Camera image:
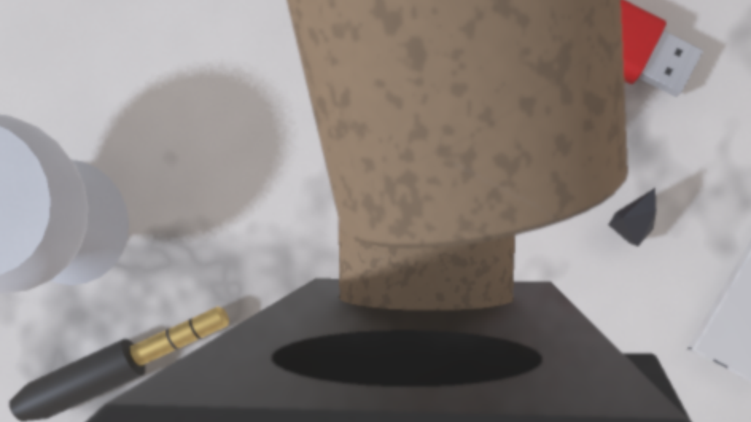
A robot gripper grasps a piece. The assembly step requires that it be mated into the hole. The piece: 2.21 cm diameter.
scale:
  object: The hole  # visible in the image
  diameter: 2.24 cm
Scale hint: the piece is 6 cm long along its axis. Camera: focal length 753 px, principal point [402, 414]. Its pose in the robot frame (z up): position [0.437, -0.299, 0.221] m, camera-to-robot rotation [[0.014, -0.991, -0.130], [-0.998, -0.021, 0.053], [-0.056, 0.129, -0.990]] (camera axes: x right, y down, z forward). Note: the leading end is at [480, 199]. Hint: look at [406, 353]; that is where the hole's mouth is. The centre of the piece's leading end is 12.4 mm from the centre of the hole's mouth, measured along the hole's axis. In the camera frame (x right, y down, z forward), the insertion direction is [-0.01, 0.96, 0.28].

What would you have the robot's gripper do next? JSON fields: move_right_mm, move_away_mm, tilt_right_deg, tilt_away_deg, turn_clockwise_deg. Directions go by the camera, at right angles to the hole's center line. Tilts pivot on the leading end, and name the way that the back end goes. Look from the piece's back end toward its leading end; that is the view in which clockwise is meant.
{"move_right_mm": -5.6, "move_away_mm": 0.5, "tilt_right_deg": 11, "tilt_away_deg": 14, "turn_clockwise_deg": 0}

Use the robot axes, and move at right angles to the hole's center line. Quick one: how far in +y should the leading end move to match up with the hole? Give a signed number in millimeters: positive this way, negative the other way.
5.6

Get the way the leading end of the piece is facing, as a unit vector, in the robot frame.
[-0.91, -0.18, -0.38]

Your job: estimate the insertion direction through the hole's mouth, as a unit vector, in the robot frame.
[-0.99, 0.00, -0.16]

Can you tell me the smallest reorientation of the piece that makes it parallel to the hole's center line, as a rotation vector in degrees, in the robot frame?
[2, 14, -11]

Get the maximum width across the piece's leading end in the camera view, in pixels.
278

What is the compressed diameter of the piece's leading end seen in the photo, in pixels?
73

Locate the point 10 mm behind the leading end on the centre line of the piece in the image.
[460, 60]

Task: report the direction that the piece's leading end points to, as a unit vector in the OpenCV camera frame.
[0.19, 0.85, 0.49]

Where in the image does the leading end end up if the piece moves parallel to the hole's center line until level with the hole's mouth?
[475, 356]
